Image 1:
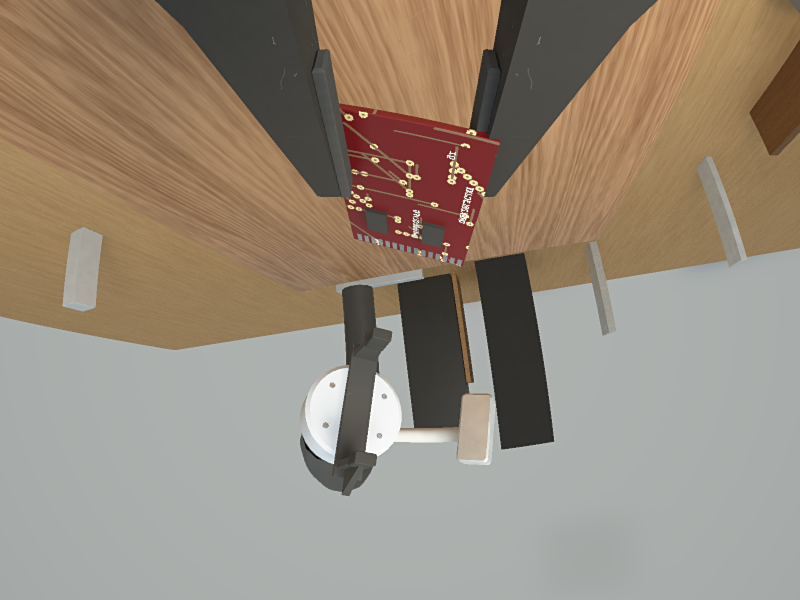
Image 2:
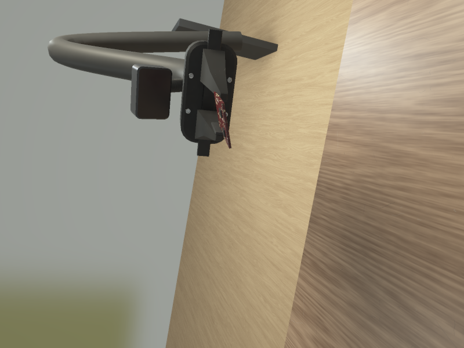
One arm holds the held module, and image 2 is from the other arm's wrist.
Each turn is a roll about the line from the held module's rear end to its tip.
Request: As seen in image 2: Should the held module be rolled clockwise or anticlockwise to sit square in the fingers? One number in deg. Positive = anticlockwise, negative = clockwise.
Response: -16
